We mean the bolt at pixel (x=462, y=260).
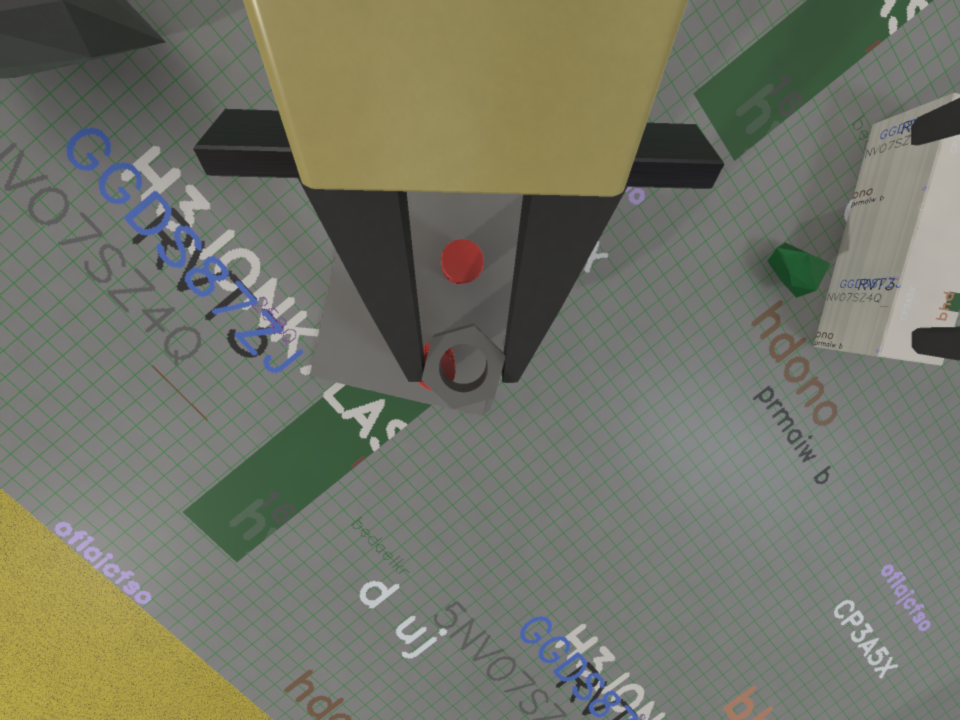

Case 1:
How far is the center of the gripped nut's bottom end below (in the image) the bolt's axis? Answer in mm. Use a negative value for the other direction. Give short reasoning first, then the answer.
Lower end at (463, 361), bolt at (462, 260)
Gap along the axis ≈ 0.7 mm
Pushed straight on, it lands at (463, 361)
Its miss has a component of 100.5 px toward the bottom of the picture
Scale that way ≈ 2.75 px/mm
Offset = 100.5 / 2.75 = 36.5 mm
Answer: +36.5
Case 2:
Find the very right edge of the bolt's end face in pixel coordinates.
(482, 260)
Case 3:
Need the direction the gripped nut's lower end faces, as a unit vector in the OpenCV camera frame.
[-0.04, -0.16, 0.99]
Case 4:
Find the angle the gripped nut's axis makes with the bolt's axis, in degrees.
2
